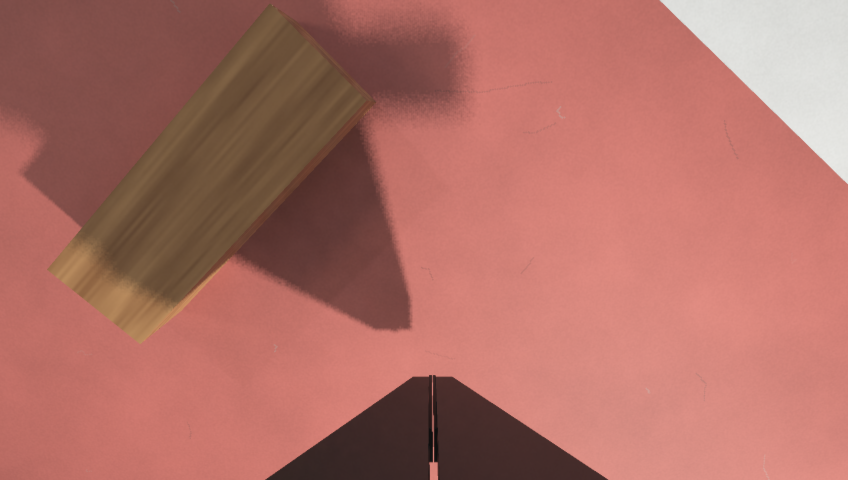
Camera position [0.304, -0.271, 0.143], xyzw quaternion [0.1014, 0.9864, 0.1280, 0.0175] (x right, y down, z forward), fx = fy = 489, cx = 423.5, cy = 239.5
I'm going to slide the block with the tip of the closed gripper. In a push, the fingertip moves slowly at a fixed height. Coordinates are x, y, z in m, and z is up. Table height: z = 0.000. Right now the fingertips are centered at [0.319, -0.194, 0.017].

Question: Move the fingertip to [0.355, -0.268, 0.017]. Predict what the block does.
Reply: It slides, and turns counterclockwise by about 25° (seen from above).

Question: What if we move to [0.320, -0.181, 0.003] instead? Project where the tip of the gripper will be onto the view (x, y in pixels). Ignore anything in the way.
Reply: [436, 404]

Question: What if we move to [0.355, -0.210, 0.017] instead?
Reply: [299, 365]
